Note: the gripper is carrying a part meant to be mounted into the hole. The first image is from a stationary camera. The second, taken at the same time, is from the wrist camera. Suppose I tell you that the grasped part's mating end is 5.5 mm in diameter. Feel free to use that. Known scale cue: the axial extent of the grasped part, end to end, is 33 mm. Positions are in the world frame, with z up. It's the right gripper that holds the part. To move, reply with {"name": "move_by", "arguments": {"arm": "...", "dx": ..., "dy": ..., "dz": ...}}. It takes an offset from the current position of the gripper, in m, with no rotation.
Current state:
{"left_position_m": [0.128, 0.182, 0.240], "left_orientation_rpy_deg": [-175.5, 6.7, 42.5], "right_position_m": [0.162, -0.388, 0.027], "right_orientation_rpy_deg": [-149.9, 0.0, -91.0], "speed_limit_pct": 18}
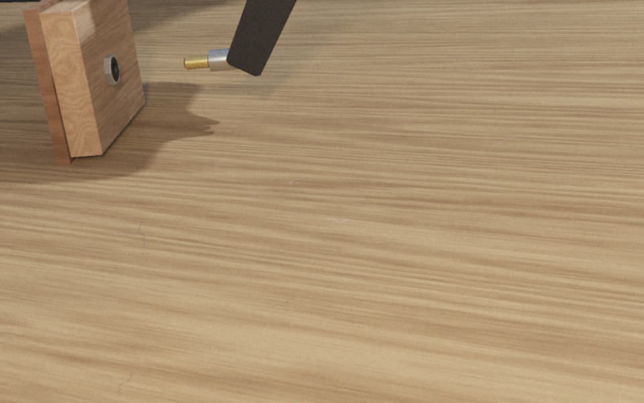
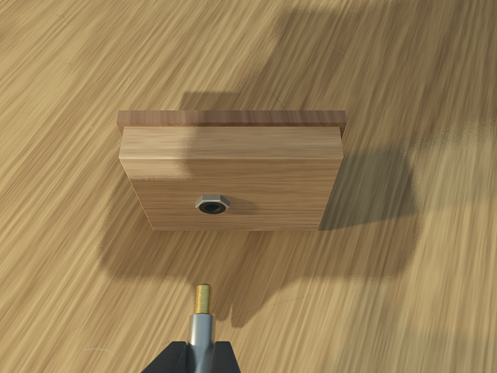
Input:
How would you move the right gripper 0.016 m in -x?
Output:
{"name": "move_by", "arguments": {"arm": "right", "dx": -0.016, "dy": 0.000, "dz": 0.000}}
